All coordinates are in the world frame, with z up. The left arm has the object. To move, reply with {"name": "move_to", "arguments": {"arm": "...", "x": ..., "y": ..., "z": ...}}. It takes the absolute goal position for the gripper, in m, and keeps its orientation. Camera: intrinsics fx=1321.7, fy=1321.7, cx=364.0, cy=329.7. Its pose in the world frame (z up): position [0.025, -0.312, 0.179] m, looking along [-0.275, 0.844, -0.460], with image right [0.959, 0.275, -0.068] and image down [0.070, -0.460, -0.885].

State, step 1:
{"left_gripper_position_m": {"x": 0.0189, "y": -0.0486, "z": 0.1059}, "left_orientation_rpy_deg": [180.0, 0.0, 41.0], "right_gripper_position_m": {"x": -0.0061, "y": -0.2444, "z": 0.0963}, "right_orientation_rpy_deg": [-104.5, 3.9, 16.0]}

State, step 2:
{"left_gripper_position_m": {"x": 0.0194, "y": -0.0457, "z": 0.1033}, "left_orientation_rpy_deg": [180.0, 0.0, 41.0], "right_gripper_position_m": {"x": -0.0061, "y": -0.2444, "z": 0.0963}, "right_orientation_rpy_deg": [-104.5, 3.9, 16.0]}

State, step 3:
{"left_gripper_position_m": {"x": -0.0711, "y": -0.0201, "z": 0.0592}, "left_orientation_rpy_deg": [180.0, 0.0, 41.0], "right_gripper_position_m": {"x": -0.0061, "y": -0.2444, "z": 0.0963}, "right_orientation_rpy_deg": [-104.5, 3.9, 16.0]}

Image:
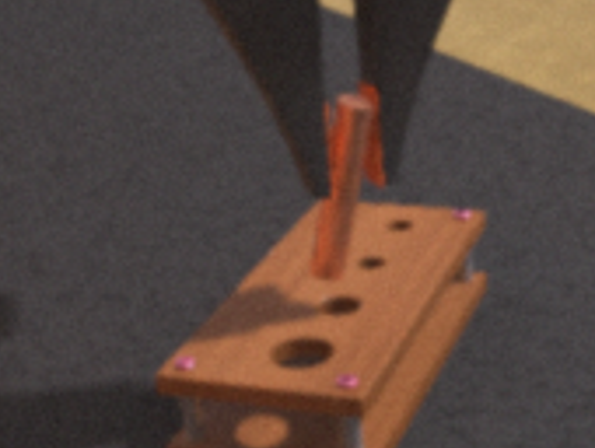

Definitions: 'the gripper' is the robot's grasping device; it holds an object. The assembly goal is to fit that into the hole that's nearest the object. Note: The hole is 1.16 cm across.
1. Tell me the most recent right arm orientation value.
[-104.5, 3.9, 16.0]
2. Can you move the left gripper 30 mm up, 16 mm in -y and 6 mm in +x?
{"name": "move_to", "arguments": {"arm": "left", "x": -0.0651, "y": -0.0361, "z": 0.0892}}
